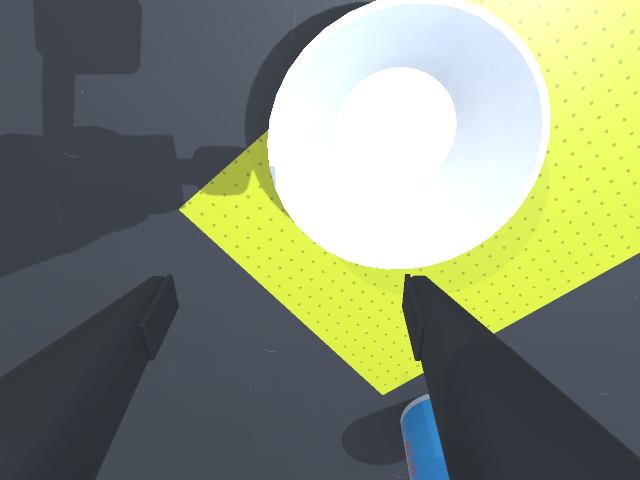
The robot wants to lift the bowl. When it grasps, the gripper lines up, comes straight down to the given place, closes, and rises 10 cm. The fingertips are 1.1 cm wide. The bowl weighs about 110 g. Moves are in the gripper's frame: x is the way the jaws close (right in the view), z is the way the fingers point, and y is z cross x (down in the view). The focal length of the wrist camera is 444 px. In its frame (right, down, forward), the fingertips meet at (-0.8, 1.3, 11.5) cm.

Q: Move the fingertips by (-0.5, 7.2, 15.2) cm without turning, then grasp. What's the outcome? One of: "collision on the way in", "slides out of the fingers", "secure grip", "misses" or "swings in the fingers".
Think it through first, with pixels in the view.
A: Open fingertips: (257, 243) and (349, 243)
Their height above the table: 0.9 cm
Way in: a finger hits the bowl at (361, 264).
Answer: collision on the way in
